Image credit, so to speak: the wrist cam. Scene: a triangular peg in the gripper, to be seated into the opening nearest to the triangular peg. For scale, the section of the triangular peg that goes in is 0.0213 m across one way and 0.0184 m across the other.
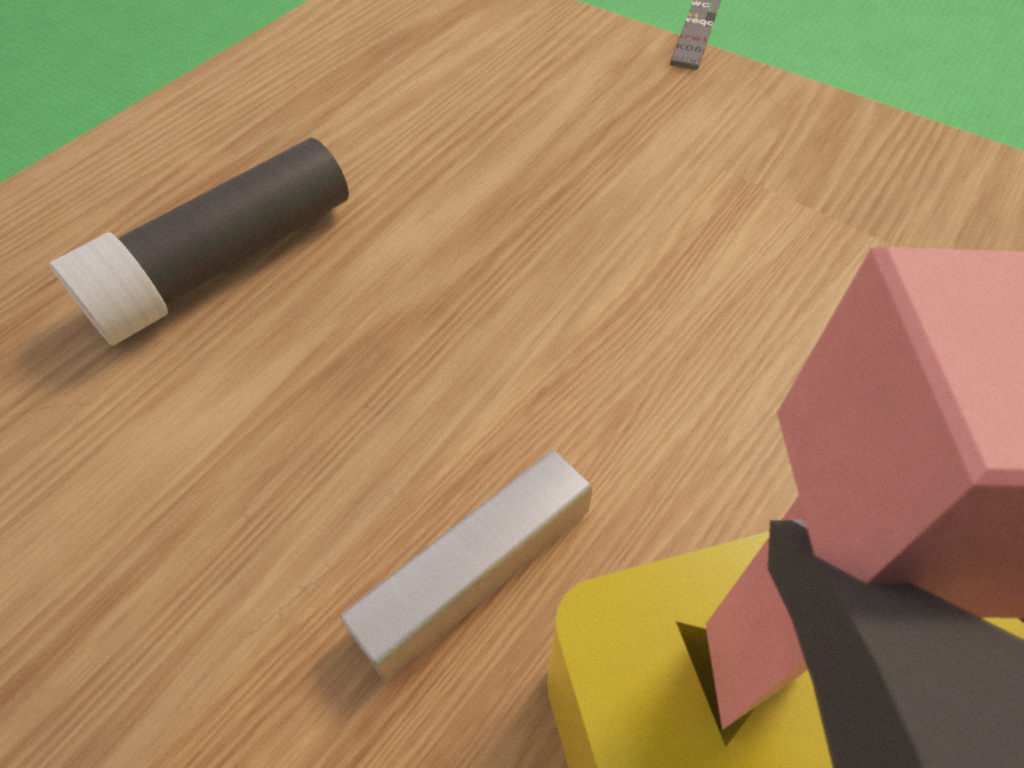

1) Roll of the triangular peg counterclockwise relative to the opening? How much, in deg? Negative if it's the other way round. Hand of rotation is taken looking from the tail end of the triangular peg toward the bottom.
-15

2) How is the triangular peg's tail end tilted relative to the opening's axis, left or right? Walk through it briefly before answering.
Bottom at (742, 675)
50 mm back along its center line: (836, 581)
If it were straight, that would be at (824, 590)
The difference has a component of 14.2 px right
At about 6.48 px/mm, that's 14.2 / 6.48 = 2.2 mm
Its tail end leans asin(2.2 / 50) = 3° that way, so its bottom points left
Answer: Right

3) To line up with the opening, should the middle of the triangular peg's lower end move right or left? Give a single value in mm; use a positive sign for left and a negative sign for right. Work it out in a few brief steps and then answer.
Bottom at (742, 675), opening at (732, 671)
Gap along the axis ≈ 1.6 mm
Pushed straight in, it lands at (740, 677)
Its miss has a component of 7.3 px right
Scale that way ≈ 4.73 px/mm
Offset = 7.3 / 4.73 = 1.5 mm
Answer: 1.5

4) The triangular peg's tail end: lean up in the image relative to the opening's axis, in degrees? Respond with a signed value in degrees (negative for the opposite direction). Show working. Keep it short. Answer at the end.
Bottom at (742, 675)
50 mm back along its center line: (836, 581)
If it were straight, that would be at (824, 590)
The difference has a component of 9.3 px up in the image
At about 6.51 px/mm, that's 9.3 / 6.51 = 1.4 mm
Its tail end leans asin(1.4 / 50) = 2° that way, so its bottom points down in the image
Answer: 2

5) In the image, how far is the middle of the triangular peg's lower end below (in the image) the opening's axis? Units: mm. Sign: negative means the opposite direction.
1.2

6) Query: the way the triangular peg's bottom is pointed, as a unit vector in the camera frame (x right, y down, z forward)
[-0.04, 0.61, 0.79]

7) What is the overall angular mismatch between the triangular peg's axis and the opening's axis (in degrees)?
3°
